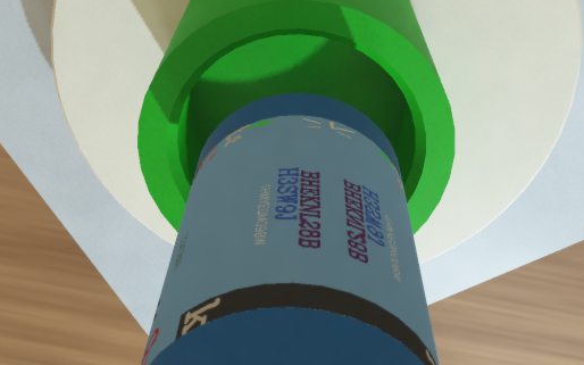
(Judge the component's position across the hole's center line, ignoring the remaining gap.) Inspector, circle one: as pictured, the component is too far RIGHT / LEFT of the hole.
Right
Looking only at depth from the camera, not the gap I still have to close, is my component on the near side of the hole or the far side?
It's on the far side.
